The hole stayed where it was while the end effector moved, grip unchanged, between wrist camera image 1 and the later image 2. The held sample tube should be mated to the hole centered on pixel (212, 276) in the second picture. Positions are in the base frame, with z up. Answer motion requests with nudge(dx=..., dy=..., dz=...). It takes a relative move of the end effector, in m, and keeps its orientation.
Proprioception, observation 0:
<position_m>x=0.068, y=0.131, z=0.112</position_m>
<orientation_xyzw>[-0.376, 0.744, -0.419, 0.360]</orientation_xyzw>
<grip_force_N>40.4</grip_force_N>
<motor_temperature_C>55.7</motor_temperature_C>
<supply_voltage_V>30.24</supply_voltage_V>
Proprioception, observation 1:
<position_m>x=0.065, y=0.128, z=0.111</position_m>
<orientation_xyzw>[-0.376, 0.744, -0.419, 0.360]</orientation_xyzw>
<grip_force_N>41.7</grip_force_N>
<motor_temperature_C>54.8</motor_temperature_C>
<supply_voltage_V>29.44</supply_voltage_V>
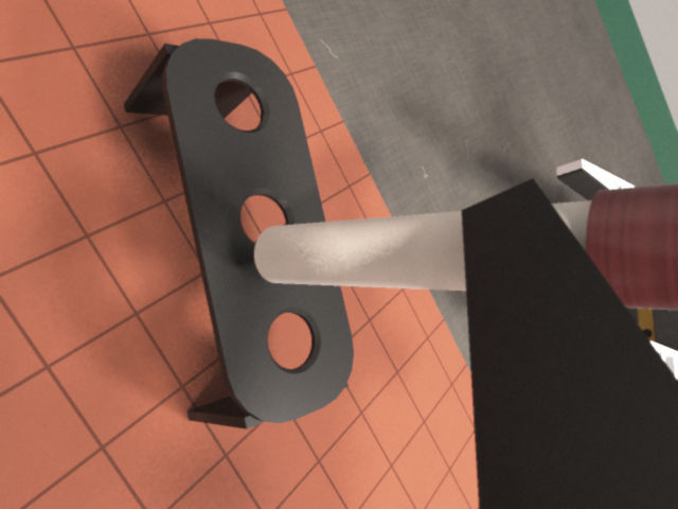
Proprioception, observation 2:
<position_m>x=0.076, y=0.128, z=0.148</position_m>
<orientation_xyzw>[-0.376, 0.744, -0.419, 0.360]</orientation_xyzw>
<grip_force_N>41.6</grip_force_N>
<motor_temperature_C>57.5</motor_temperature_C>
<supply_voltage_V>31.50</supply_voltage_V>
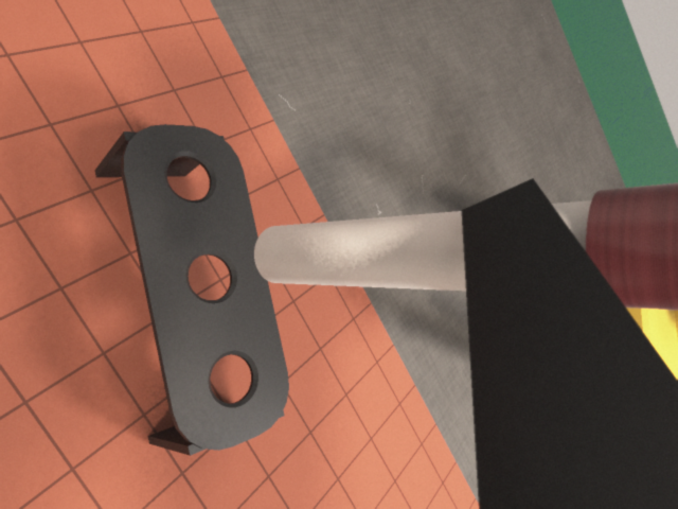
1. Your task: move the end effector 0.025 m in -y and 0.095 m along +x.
nudge(dx=0.095, dy=-0.025, dz=0.000)
